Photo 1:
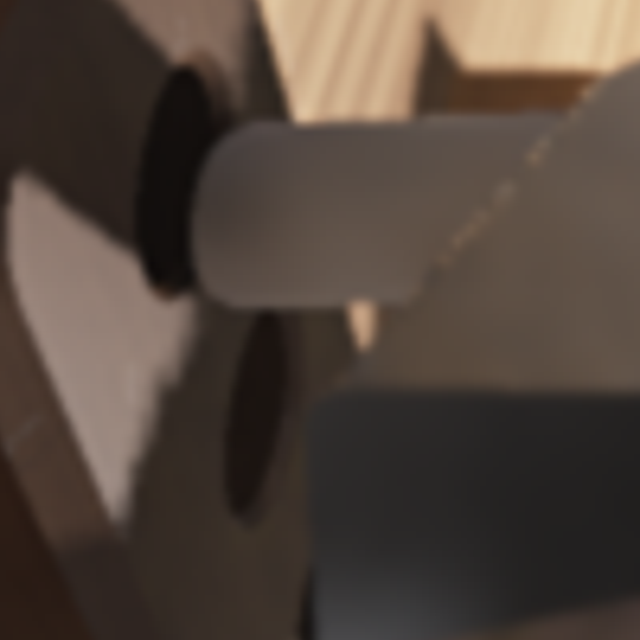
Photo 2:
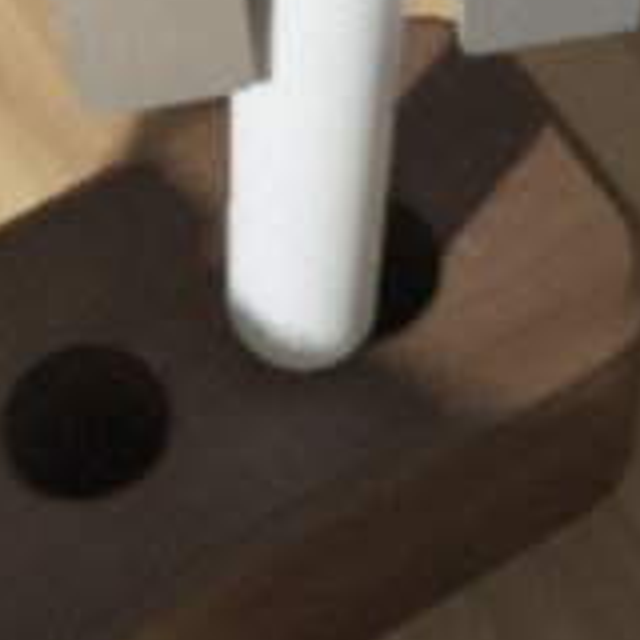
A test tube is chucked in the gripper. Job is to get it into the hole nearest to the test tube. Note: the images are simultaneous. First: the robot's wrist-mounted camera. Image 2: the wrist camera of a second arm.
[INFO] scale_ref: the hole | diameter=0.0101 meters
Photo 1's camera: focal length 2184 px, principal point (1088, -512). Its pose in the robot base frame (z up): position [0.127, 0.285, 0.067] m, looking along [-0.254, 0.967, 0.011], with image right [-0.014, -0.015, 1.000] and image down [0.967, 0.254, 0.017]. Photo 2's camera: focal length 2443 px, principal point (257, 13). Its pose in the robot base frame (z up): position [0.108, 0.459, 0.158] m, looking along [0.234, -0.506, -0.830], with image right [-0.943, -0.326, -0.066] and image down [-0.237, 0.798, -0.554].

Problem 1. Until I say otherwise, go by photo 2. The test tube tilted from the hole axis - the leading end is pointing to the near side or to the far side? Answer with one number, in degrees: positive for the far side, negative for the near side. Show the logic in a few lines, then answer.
If it were straight, the test tube would be seen about 27° from end-on
It's seen about 32° from end-on
Its back end leans 32 - 27 = 5° to the far side, so its leading end points to the near side
=> -5
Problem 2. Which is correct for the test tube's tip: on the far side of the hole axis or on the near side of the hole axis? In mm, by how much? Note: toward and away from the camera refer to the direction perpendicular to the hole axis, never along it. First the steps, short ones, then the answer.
Photo 2: leading end at (301, 313), hole at (360, 259)
Photo 1: leading end at (231, 214), hole at (186, 173)
Let g be the gap along the axis, d the offset away from photo 2's camera, and s the offset to the right in photo 2
s ≈ -3.8 mm
In photo 2 it looks -3.0 mm out along the axis: 0.47 g + 0.88 d + 0.02 s = -3.0
In photo 1 it looks 2.3 mm out along the axis: 0.94 g - 0.32 d - 0.15 s = 2.3
Solving: g = 0.6 mm, d = -3.6 mm
=> 3.6 mm to the near side
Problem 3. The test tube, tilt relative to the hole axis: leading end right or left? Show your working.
Leading end at (301, 313)
20 mm back along its center line: (312, 113)
If it were straight, that would be at (282, 143)
The difference has a component of 32.8 px right
At about 18.73 px/mm, that's 32.8 / 18.73 = 1.8 mm
Its back end leans asin(1.8 / 20) = 5° that way, so its leading end points left
=> left
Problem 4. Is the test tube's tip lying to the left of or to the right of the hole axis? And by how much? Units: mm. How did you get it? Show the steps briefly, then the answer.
Leading end at (301, 313), hole at (360, 259)
Gap along the axis ≈ 0.6 mm
Pushed straight in, it lands at (302, 317)
Its miss has a component of 63.3 px left
Scale that way ≈ 16.52 px/mm
Offset = 63.3 / 16.52 = 3.8 mm
=> 3.8 mm left
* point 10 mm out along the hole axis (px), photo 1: (399, 176)
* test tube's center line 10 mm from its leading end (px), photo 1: (429, 209)
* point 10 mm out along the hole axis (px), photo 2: (355, 178)
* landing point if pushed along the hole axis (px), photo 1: (218, 214)
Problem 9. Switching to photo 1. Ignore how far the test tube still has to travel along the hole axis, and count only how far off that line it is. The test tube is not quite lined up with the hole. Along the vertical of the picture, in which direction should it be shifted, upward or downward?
Upward
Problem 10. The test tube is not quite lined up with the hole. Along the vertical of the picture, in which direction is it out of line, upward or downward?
Downward
